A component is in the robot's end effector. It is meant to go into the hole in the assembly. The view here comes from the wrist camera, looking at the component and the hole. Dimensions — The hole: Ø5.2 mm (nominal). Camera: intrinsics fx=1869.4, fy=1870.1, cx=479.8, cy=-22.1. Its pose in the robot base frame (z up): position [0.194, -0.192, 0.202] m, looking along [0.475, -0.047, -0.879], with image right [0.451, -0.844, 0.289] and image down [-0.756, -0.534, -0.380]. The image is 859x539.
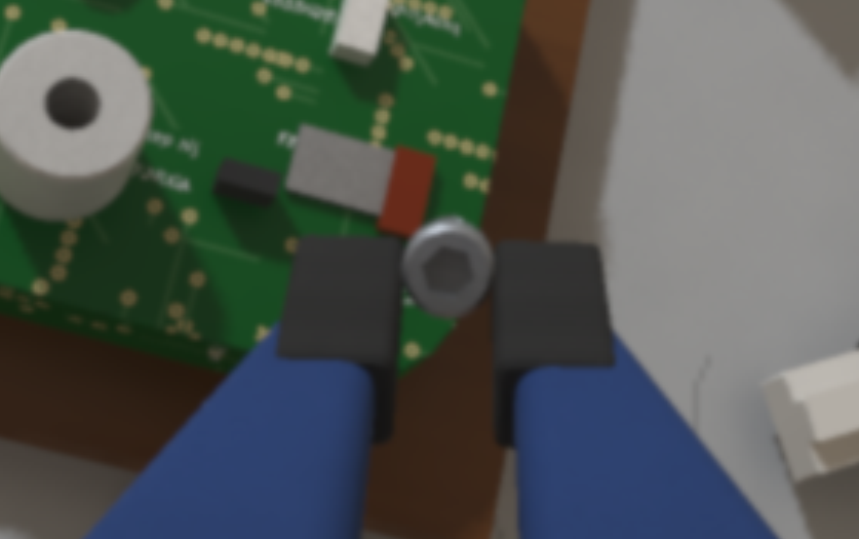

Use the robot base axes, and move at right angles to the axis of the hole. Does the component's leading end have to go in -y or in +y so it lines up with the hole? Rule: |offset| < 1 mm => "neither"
+y

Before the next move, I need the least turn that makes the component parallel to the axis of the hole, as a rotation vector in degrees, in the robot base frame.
[3, 26, 0]

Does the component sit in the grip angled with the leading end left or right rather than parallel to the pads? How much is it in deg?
0 degrees

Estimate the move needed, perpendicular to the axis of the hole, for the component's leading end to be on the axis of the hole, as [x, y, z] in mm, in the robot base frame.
[-7.2, 36.8, 0.0]

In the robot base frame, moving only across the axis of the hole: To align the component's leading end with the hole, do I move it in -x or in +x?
-x

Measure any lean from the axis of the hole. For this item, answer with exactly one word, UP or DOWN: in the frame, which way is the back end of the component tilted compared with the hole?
DOWN

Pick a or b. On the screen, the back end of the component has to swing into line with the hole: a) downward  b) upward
b

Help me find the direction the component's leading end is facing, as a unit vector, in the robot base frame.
[0.44, -0.05, -0.89]

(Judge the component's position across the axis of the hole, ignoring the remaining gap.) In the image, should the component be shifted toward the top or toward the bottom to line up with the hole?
Toward the top

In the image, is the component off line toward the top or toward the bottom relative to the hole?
Toward the bottom

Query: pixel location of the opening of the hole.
(72, 103)

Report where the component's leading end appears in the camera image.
(449, 242)

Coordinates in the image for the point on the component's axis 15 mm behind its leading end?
(448, 260)

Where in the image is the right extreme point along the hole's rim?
(101, 106)

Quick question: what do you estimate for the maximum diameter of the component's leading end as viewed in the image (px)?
51

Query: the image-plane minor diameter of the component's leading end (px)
50

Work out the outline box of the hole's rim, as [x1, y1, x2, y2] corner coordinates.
[44, 77, 100, 130]

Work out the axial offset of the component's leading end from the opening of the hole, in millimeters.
2.3

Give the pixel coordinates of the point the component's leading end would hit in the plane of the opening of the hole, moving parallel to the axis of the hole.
(442, 248)

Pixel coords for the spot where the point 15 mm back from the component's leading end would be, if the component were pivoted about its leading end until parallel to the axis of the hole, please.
(496, 198)
